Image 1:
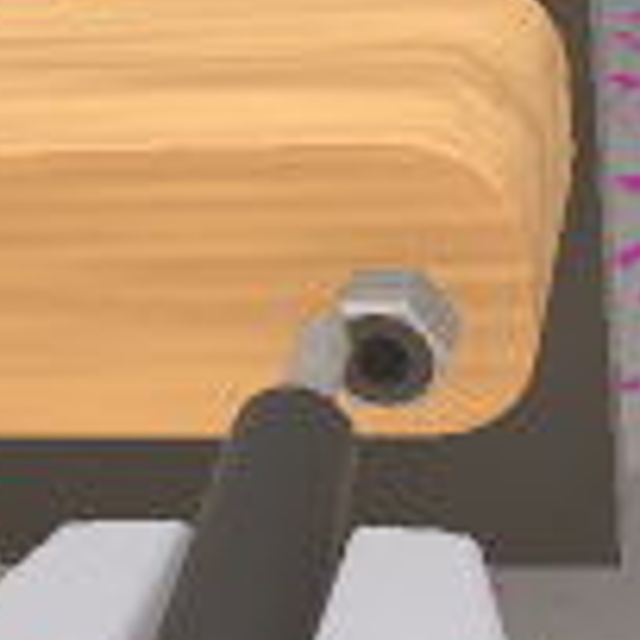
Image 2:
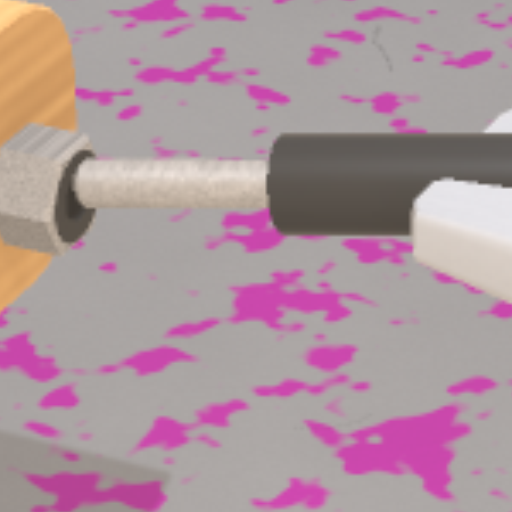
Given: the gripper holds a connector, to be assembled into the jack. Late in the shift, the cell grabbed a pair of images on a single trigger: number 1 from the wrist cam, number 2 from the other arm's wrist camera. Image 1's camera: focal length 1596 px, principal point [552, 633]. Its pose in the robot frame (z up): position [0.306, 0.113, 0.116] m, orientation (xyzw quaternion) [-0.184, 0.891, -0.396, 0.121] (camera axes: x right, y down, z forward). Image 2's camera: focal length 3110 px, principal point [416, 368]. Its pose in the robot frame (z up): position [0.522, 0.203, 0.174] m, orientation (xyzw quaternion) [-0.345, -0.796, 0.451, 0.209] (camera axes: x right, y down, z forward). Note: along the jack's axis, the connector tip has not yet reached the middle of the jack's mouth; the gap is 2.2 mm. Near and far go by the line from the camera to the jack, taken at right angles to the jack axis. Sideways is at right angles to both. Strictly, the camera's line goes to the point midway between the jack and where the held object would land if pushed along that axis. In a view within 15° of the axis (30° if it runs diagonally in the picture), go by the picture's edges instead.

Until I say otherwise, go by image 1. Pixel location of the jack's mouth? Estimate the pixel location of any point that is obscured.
[381, 361]
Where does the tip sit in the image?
[323, 338]
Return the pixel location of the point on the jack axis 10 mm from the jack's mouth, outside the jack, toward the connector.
[357, 435]
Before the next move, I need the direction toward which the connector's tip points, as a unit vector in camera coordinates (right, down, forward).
[-0.02, -0.54, 0.84]
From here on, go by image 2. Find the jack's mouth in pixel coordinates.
[77, 196]
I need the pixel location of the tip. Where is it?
[80, 183]
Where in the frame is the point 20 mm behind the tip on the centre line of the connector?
[307, 184]
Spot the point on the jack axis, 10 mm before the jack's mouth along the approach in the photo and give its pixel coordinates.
[183, 219]
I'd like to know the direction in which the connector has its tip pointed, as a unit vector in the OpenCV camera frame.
[-0.95, -0.02, 0.30]
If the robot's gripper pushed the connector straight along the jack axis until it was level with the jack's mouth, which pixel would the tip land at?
[56, 178]
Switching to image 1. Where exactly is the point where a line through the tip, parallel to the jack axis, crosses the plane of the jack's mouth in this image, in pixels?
[329, 322]
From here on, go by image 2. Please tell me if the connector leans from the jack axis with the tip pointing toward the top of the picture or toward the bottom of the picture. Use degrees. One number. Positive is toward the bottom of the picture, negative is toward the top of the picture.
11
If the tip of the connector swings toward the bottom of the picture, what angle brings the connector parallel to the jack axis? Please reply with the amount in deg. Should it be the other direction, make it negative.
-11
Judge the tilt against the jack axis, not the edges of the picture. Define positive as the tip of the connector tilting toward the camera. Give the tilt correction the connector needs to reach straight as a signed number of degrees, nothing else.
-2
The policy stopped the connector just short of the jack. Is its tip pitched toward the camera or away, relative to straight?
Its tip is pitched toward the camera.
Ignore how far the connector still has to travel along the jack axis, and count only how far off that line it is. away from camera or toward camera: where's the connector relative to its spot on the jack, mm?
toward camera, 4.7 mm
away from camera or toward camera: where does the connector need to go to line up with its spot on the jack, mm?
away from camera, 4.7 mm
